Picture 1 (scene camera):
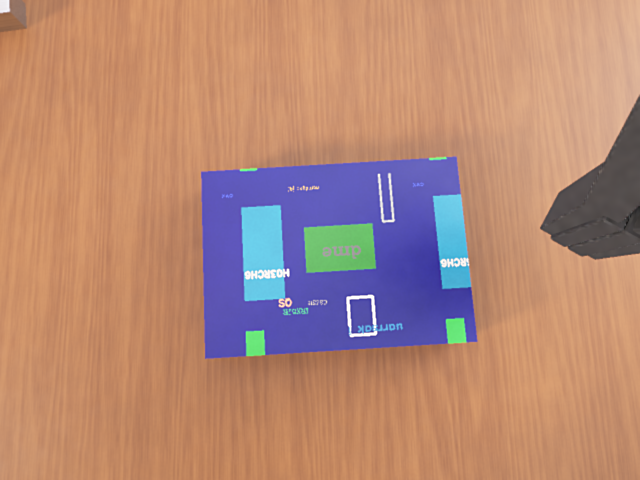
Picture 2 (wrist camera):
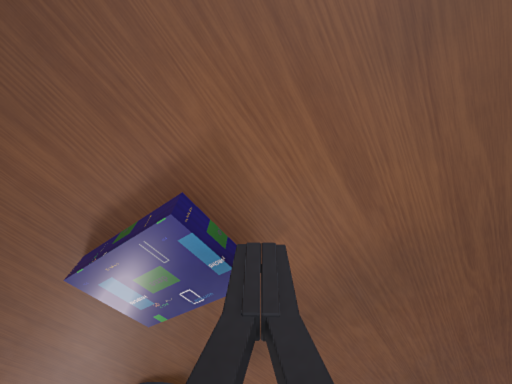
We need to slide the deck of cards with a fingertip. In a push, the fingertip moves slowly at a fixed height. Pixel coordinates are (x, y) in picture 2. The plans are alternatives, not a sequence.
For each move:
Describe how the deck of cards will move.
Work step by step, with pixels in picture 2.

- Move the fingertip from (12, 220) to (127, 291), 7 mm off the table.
Center of mass: (162, 270)
Looking along the push, its line passes 44 mm right of the center of mass.
Pushing on the right turns it counterclockwise.
Answer: It slides, and turns counterclockwise by about 35° (seen from above).

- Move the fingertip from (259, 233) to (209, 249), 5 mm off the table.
Center of mass: (162, 270)
Looking along the push, its line passes 1 mm right of the center of mass.
That leaves almost no lever to turn it.
Answer: It slides along with almost no turn.

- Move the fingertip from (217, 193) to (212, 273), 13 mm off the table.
Center of mass: (162, 270)
Looking along the push, its line passes 33 mm left of the center of mass.
Pushing on the left turns it clockwise.
Answer: It slides, and turns clockwise by about 25° (seen from above).
